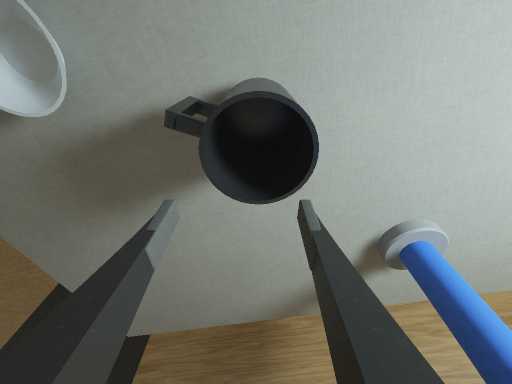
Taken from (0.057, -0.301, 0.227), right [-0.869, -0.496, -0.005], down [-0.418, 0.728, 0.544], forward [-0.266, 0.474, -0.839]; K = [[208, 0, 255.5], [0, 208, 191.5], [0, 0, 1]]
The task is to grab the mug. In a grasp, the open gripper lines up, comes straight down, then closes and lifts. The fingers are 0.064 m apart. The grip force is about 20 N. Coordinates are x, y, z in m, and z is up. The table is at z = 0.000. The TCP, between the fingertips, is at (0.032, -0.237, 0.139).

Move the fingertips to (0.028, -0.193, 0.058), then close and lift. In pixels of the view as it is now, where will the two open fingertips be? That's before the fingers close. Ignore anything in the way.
(194, 190) and (261, 190)

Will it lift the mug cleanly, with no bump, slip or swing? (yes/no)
no
